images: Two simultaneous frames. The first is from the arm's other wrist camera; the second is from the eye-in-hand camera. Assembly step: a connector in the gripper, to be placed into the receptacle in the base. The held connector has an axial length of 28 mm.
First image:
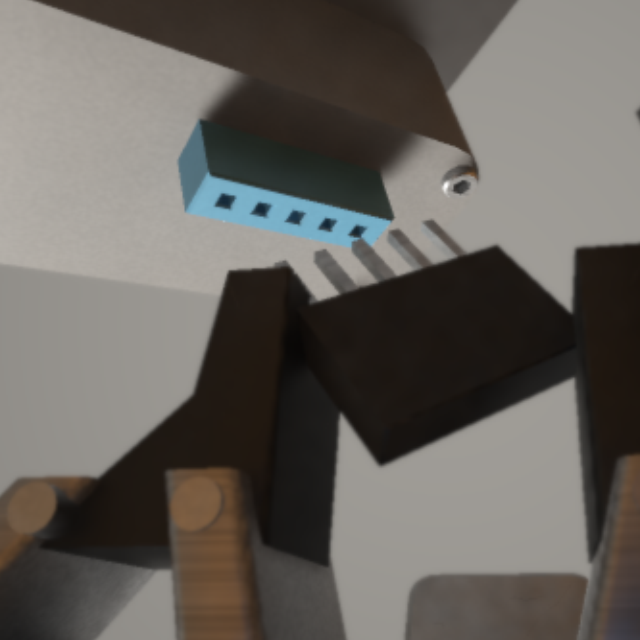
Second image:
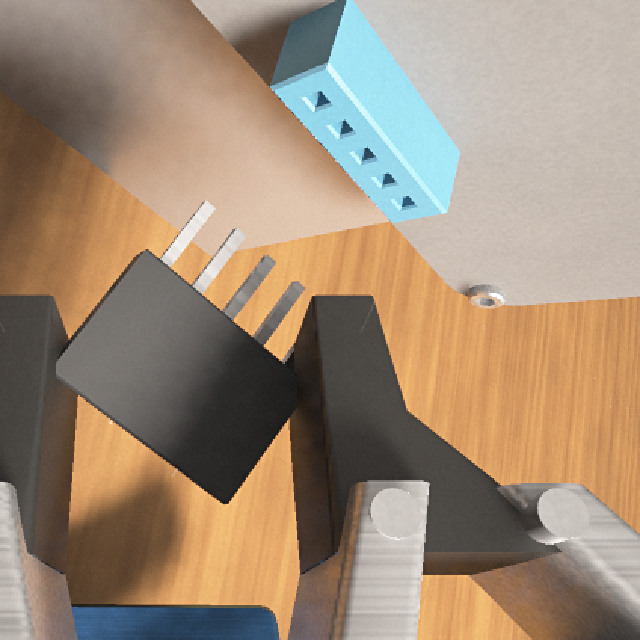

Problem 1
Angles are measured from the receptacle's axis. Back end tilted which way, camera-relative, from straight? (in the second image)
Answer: Away from the camera.
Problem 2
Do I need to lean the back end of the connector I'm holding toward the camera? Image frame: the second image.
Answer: Yes.
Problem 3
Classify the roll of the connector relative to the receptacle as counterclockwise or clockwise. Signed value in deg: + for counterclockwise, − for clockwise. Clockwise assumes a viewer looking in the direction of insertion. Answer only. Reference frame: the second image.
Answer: 22
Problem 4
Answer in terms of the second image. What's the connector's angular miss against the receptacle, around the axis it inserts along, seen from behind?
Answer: 22 degrees counterclockwise
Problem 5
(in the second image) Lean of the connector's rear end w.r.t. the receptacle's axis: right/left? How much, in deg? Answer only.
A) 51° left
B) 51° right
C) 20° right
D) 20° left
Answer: D
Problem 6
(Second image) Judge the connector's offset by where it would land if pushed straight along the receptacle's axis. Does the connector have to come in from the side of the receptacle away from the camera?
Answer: Yes
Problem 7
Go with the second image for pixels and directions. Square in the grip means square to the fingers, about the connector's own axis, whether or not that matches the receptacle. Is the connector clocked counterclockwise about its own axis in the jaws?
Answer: no
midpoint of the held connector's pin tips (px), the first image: (357, 244)
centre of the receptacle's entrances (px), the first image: (297, 217)
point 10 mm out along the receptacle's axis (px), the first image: (311, 274)
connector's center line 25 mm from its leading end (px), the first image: (479, 380)
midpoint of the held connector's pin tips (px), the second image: (269, 259)
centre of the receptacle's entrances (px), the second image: (363, 156)
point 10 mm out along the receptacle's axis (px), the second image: (345, 226)
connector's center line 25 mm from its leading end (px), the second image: (150, 419)
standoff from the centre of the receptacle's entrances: 13.0 mm
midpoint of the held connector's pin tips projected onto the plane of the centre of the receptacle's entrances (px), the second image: (295, 173)
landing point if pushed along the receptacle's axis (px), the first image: (334, 168)
